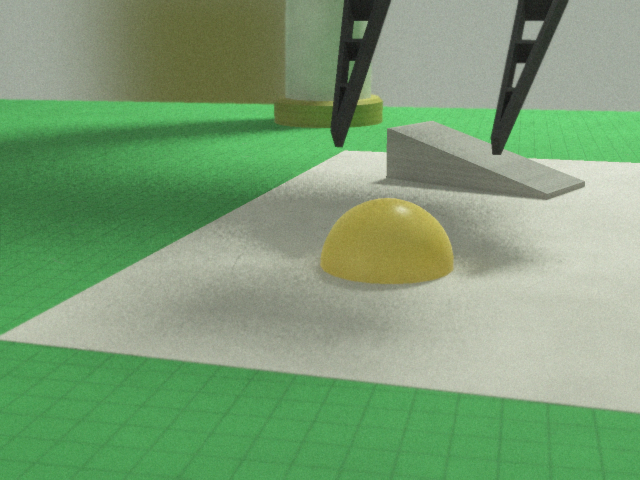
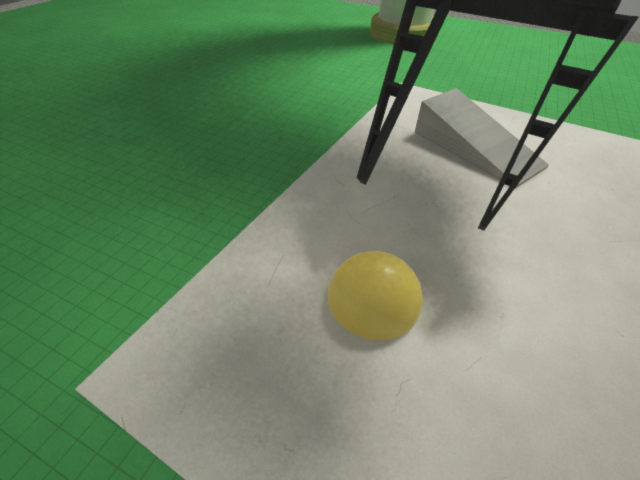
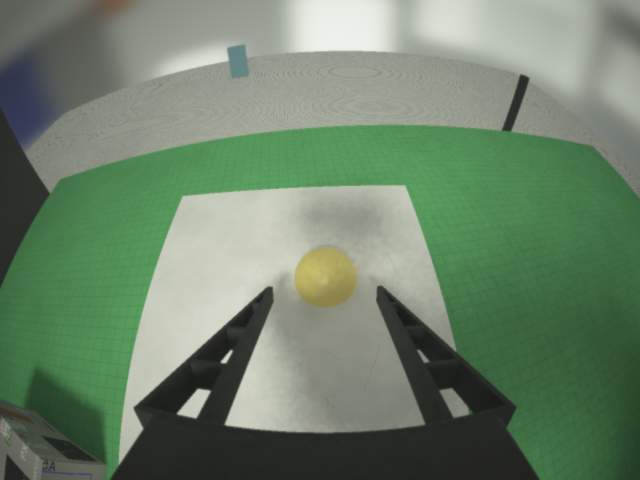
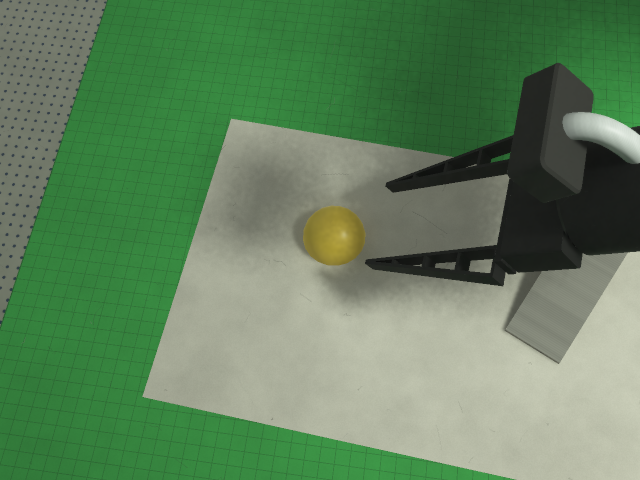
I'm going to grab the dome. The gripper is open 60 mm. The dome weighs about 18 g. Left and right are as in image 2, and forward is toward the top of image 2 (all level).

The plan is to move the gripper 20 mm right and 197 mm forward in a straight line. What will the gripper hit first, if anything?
Nothing
